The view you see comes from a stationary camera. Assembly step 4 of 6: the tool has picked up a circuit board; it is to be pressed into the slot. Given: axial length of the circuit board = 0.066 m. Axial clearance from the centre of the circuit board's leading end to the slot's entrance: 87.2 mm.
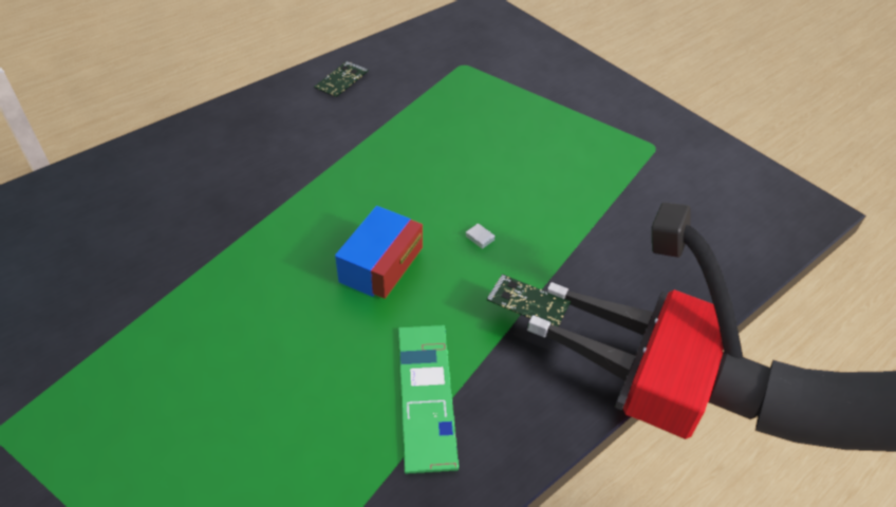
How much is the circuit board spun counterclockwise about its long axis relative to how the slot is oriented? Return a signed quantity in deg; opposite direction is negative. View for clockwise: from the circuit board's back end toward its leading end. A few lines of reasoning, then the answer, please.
Across its leading end, its midline runs from x=486, y=299 to x=502, y=274
Matched to the slot, that would run from x=486, y=300 to x=502, y=273
So it's rolled about 2° clockwise
Final answer: -2
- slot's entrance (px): x=411, y=248
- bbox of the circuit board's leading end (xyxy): [486, 273, 502, 300]
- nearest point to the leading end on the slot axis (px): x=496, y=282
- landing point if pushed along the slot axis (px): x=408, y=252
